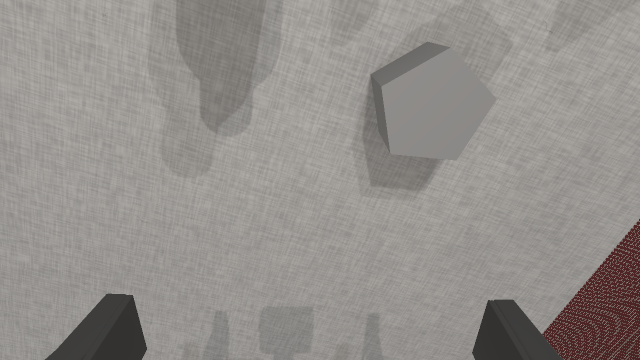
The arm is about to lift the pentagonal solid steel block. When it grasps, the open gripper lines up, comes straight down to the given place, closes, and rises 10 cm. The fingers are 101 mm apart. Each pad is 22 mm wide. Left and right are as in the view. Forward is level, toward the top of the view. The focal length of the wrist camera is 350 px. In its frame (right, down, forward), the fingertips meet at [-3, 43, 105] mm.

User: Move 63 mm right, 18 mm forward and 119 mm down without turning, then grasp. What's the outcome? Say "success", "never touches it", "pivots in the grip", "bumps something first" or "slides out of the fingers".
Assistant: success

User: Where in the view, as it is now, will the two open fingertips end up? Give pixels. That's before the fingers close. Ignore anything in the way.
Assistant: [335, 137] and [506, 141]
